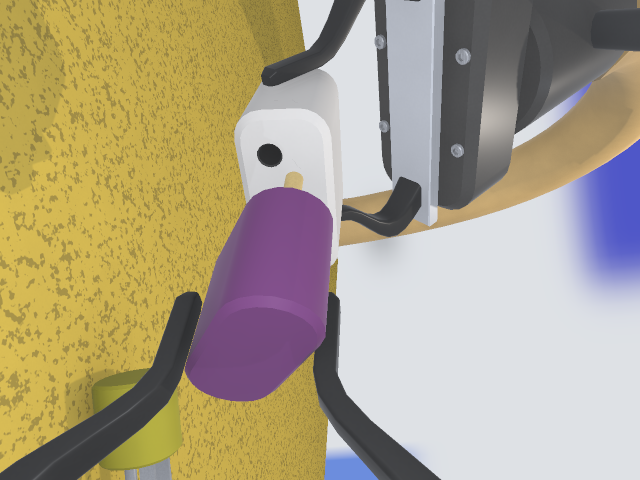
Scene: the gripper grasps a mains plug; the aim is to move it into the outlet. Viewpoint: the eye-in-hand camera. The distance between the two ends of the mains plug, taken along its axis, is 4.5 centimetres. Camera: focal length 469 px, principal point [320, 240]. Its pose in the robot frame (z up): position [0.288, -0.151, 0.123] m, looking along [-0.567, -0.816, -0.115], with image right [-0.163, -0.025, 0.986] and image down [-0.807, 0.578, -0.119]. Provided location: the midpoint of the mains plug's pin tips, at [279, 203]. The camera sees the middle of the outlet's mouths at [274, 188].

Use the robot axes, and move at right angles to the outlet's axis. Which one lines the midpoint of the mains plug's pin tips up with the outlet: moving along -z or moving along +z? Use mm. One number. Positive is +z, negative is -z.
-1.7
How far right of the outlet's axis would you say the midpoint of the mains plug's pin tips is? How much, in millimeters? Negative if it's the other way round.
2.3
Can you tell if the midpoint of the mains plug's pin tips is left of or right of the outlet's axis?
Right
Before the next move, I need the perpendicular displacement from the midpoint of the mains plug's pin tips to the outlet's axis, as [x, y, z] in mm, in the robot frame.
[1.6, -0.1, -1.7]
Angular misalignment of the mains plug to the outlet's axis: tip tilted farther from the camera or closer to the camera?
Closer
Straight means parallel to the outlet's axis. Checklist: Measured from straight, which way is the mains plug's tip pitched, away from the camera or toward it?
The tip is pitched 9° toward the camera.
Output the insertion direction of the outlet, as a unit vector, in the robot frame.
[0.00, -1.00, 0.06]
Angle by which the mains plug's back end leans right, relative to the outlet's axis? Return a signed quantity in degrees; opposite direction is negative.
4
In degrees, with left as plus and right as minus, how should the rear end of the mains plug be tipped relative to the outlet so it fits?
+4°
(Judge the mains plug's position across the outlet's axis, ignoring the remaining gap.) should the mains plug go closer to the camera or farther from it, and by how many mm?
closer to the camera, 0.7 mm
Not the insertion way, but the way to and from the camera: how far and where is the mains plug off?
0.7 mm too far from the camera
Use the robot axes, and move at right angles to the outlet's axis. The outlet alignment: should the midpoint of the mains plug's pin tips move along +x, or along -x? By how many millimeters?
+x, 1.6 mm
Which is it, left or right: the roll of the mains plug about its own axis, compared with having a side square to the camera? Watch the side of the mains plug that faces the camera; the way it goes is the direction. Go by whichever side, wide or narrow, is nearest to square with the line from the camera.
Right
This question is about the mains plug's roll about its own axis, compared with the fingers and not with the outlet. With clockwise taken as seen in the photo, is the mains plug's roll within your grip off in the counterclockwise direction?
No
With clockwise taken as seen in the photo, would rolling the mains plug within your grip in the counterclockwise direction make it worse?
No
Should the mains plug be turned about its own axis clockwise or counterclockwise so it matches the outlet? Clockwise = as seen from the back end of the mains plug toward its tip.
Counterclockwise
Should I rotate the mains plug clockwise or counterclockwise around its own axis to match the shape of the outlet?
Counterclockwise
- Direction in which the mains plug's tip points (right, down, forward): [0.07, -0.72, 0.69]
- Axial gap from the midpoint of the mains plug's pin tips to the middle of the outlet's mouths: 4.9 mm
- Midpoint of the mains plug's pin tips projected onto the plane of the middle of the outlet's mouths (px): [282, 193]
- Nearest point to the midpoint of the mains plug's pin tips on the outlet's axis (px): [271, 198]
